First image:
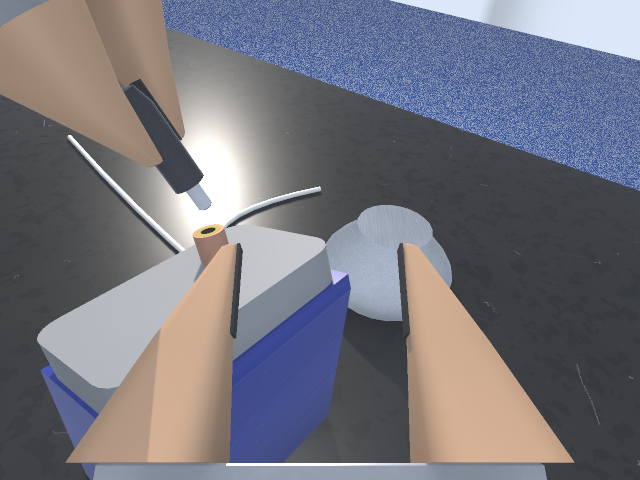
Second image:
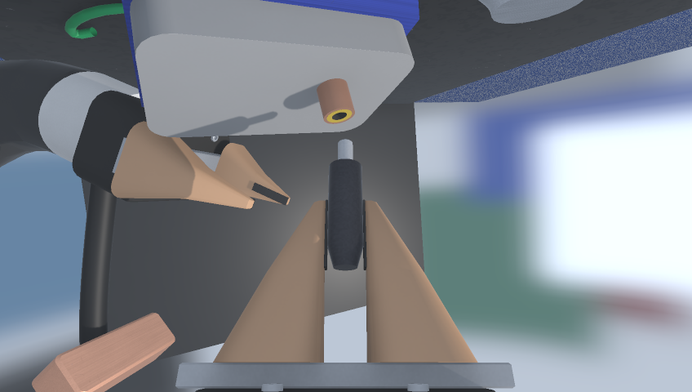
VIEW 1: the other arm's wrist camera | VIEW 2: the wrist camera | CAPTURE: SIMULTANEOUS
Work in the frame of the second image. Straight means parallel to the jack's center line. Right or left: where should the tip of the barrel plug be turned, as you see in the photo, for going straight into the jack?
left

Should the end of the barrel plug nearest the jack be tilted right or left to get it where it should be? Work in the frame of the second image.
left

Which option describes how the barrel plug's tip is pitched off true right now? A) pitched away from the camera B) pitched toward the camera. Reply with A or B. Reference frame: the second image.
A

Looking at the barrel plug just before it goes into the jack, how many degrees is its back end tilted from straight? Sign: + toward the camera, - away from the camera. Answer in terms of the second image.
+14°

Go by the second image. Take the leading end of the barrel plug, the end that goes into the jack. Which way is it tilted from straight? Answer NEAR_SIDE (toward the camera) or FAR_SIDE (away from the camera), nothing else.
FAR_SIDE

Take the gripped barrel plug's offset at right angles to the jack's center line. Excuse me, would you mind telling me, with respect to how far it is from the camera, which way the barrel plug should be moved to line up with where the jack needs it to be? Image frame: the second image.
Nearer the camera

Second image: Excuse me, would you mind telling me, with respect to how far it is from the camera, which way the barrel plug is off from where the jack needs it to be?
Too far from the camera

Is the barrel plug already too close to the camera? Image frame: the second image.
No
